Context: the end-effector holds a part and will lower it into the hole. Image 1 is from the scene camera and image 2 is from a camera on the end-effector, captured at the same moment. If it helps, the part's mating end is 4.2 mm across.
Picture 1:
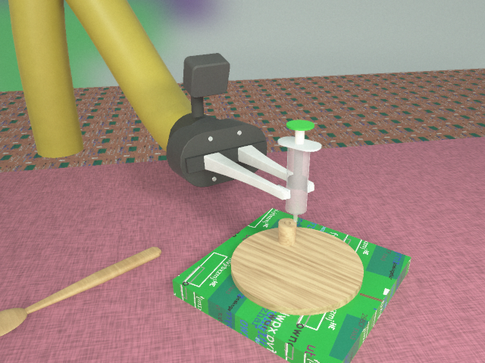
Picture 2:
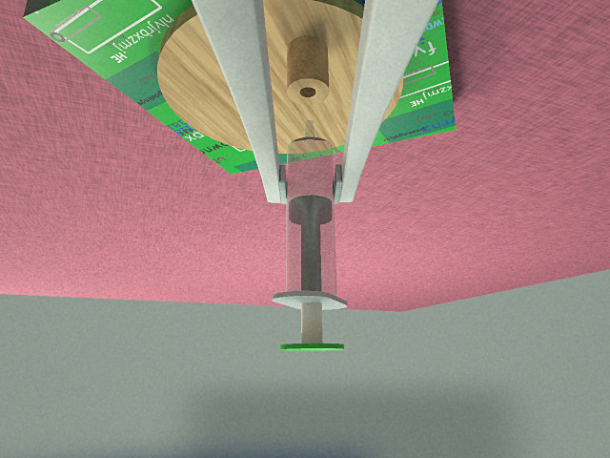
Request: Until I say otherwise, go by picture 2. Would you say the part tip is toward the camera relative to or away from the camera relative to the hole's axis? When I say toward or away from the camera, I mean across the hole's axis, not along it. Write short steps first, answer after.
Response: Picture 2: tip at [309, 122], hole at [307, 92]
Picture 1: tip at [295, 221], hole at [287, 222]
Let g be the gap along the axis, d the offset away from picture 2's camera, and s the offset to the right in picture 2
s ≈ 0.4 mm
In picture 2 it looks 11.2 mm out along the axis: 0.81 g + 0.59 d = 11.2
In picture 1 it looks 1.7 mm out along the axis: 0.85 g - 0.41 d + 0.33 s = 1.7
Solving: g = 6.6 mm, d = 9.9 mm
So: Away
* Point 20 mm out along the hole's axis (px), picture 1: [288, 202]
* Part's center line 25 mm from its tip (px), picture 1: [296, 195]
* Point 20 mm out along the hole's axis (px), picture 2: [308, 139]
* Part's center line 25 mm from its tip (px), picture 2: [310, 180]
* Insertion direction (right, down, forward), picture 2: [-0.01, -0.95, 0.31]
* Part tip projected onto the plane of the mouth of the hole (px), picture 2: [309, 107]
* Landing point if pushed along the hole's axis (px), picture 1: [294, 227]
